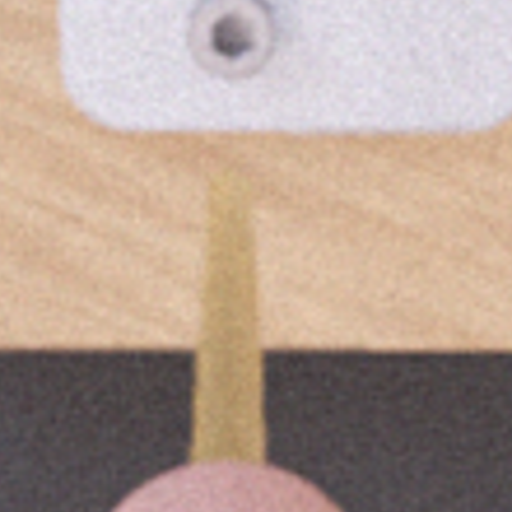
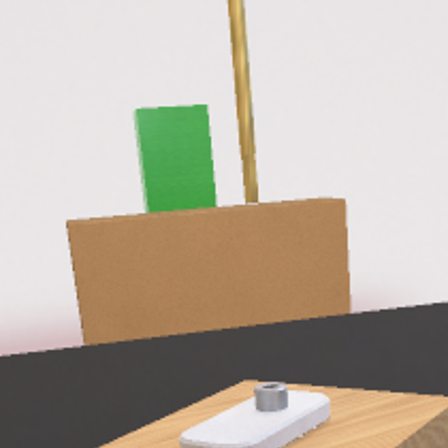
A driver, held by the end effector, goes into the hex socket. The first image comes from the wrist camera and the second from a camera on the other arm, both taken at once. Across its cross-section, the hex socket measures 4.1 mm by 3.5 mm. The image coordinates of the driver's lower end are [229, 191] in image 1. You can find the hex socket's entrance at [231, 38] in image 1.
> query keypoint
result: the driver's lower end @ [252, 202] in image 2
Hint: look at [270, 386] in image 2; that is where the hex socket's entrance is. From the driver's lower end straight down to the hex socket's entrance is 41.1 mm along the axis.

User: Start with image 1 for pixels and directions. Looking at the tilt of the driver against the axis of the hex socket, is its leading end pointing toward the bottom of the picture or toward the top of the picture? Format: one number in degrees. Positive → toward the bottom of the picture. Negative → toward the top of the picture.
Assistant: 0.0

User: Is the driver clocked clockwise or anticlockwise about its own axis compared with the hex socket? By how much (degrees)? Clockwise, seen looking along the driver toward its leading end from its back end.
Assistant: Can't tell exactly from this view: somewhere between 20.0° clockwise and 8.0° anticlockwise. I'd look again from closer, or from another side.
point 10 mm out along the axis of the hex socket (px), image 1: [231, 66]
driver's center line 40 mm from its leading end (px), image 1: [228, 422]
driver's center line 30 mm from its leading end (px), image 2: [240, 52]
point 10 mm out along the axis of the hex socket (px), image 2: [267, 343]
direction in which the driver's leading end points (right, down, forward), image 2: [0.07, 0.94, 0.32]
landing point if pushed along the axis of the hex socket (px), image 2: [266, 385]
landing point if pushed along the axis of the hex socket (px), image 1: [230, 49]
